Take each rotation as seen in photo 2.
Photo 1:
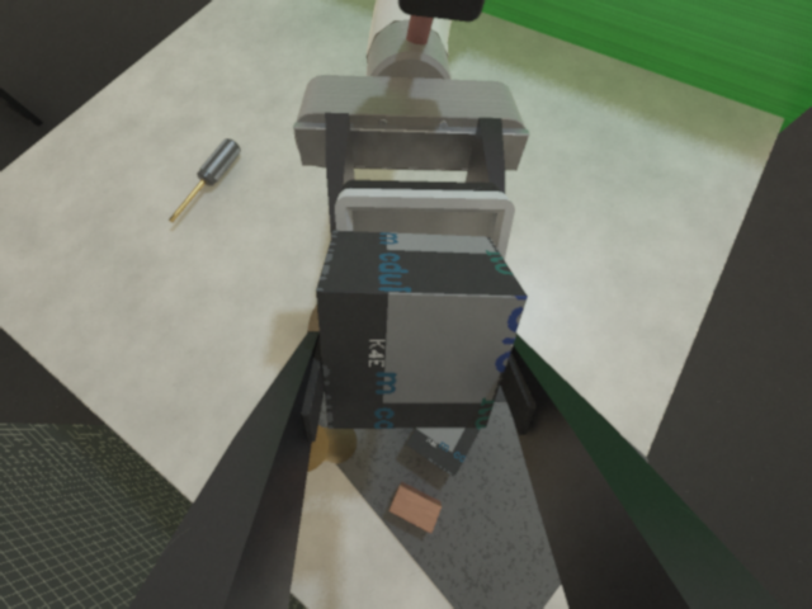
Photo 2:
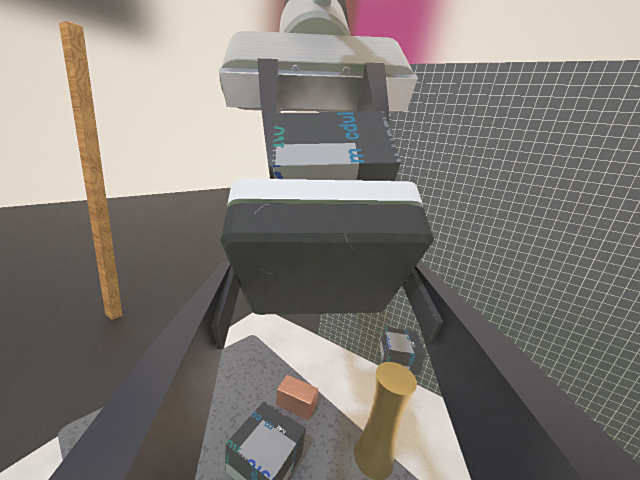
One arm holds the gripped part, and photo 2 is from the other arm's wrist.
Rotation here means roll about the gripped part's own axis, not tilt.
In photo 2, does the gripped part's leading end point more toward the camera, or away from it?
Toward

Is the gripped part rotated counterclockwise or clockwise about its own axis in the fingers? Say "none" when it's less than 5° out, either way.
none
